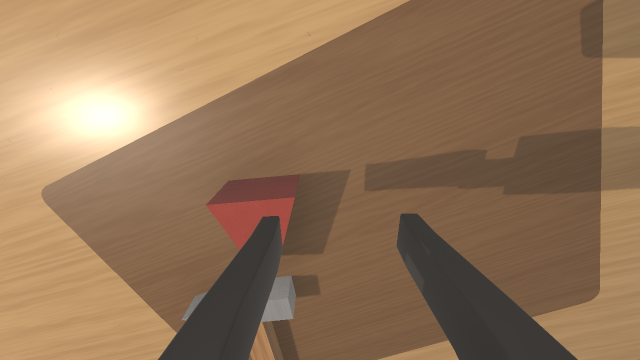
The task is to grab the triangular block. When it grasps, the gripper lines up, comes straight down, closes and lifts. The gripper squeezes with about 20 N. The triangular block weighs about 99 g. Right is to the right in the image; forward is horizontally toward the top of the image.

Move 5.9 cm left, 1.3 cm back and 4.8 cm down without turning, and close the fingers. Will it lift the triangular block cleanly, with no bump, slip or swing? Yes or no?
Yes

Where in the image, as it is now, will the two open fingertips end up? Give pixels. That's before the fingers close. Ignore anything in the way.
(216, 211) and (302, 209)

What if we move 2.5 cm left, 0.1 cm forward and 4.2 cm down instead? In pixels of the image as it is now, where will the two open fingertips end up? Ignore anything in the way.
(256, 198) and (347, 197)

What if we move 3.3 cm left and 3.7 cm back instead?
(233, 281) and (340, 279)

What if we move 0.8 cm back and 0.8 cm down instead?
(283, 236) and (392, 234)

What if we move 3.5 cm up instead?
(269, 281) and (423, 278)

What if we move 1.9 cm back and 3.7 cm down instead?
(290, 225) and (380, 223)

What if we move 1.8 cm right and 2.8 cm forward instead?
(311, 190) and (438, 187)

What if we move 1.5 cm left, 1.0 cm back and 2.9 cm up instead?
(243, 286) and (383, 283)

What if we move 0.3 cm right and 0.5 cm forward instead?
(285, 226) and (404, 223)
